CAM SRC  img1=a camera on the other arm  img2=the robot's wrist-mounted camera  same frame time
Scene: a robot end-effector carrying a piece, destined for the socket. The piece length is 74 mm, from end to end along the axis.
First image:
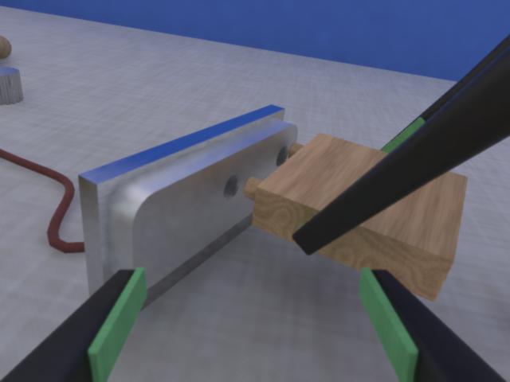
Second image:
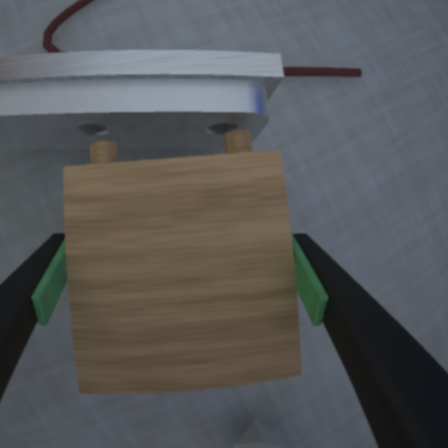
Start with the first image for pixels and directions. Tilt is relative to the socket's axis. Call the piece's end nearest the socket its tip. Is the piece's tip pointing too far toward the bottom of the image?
Yes

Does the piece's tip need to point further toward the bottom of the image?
No

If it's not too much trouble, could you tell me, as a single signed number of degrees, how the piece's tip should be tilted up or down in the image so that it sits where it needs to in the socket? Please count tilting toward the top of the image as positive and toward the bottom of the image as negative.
+2°

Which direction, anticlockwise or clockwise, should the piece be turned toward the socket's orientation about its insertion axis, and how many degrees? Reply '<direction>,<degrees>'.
clockwise,3

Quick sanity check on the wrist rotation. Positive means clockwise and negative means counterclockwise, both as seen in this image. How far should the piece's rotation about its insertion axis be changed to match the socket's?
3°

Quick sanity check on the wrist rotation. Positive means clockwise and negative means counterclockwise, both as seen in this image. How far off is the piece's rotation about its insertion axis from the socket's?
-3°

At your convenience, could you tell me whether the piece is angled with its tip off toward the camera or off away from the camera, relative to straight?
Toward

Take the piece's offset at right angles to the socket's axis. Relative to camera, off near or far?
Far

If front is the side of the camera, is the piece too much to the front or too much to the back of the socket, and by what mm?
Too much to the back, 2.6 mm.

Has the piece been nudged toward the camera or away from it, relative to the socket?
Away from it

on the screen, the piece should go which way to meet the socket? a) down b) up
a

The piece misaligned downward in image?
No

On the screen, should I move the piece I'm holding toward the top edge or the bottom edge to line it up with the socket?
bottom
